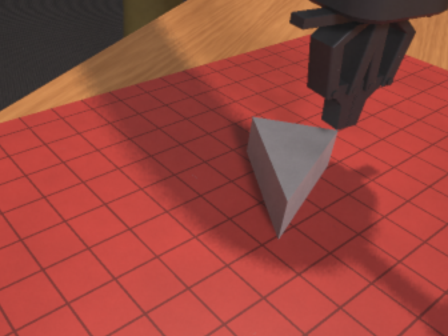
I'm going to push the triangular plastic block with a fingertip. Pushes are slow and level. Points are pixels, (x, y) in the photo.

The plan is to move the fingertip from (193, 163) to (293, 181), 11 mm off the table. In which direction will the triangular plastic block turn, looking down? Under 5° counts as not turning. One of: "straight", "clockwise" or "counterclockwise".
counterclockwise
